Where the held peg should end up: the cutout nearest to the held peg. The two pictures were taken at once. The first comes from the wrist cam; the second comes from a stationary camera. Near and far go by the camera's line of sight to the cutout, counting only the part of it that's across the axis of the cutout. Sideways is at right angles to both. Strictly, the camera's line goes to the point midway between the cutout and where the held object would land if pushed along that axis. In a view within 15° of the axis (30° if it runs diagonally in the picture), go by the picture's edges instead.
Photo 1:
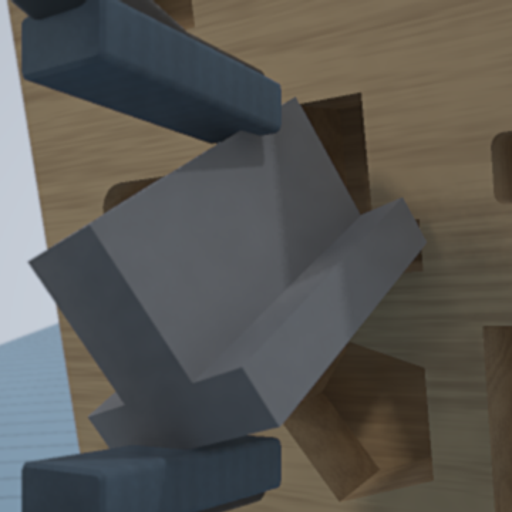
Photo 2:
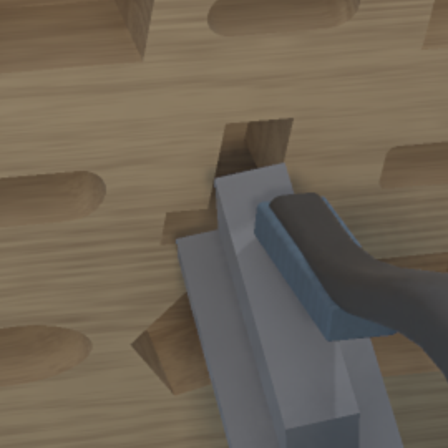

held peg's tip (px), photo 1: (310, 194)
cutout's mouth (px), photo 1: (334, 188)
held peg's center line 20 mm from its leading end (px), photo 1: (250, 246)
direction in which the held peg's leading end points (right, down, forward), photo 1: [0.47, -0.50, 0.73]
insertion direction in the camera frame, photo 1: [0.53, -0.21, 0.82]
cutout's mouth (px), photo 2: (246, 180)
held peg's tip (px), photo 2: (251, 206)
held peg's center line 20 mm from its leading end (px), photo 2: (279, 303)
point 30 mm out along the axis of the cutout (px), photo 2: (300, 293)
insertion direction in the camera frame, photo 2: [-0.20, -0.61, 0.76]
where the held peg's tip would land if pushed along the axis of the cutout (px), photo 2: (240, 183)
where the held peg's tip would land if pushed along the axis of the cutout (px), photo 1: (328, 192)
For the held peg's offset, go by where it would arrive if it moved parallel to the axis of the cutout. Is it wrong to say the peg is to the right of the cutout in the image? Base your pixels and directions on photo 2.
Yes
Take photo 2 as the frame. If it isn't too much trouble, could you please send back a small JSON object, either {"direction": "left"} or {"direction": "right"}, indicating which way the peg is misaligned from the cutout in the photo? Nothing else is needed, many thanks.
{"direction": "left"}
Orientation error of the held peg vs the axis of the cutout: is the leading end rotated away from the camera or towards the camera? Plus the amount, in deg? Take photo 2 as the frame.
16° towards
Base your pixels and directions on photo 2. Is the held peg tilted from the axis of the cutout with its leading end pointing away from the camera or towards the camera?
towards
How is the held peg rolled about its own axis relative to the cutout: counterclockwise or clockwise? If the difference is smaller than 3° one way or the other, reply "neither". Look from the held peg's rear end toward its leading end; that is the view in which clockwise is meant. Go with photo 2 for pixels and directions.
counterclockwise
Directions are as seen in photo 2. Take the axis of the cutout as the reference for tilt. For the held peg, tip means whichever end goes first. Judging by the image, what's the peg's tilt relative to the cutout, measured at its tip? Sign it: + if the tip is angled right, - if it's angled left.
9°
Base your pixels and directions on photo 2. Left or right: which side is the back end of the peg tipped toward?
Left
